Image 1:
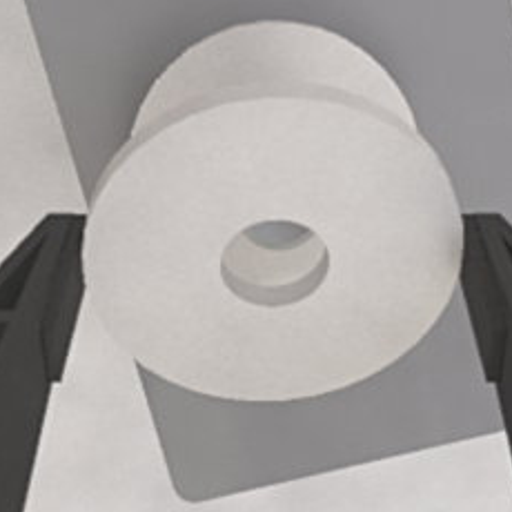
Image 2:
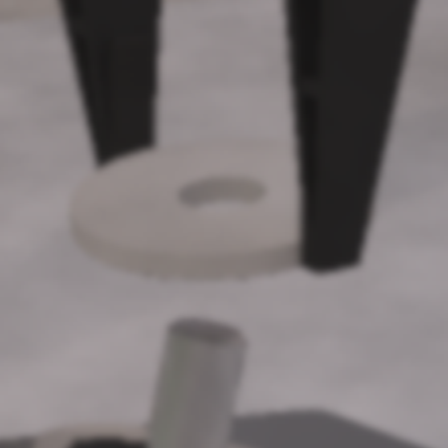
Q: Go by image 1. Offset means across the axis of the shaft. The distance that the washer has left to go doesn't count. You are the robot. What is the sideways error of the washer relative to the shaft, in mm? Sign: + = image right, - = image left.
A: -1 mm
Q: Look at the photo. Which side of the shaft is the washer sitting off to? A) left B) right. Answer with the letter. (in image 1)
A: A
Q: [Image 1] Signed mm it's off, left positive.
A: 1 mm
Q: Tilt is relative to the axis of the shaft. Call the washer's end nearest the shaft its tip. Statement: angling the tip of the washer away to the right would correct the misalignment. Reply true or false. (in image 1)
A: true
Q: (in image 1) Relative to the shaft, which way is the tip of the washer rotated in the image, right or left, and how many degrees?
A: Left, 3 degrees
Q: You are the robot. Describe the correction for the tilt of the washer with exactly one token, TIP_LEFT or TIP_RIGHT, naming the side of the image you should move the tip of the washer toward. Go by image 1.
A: TIP_RIGHT
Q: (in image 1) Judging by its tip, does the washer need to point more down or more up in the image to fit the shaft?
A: down
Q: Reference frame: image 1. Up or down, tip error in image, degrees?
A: Up 20°
